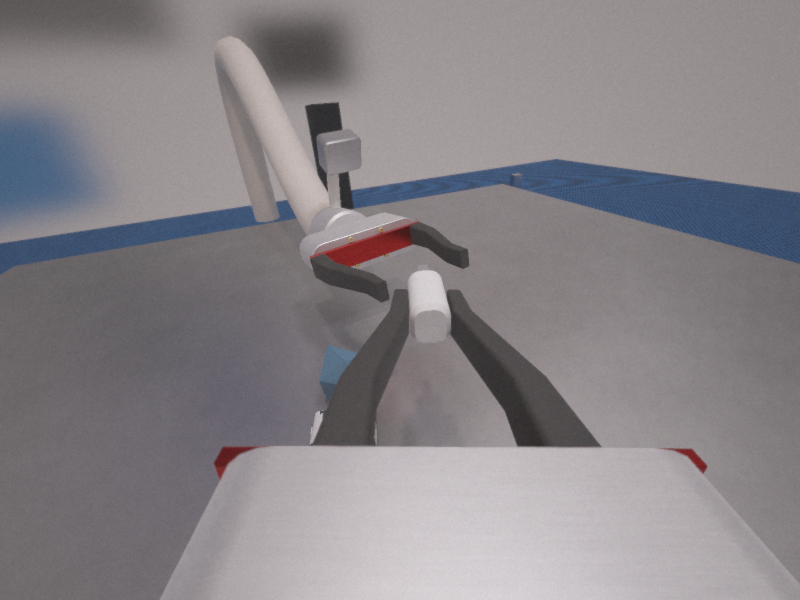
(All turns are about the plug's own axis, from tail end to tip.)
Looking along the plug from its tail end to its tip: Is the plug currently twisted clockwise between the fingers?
No
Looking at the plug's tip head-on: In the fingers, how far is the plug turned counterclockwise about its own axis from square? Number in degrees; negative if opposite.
-6
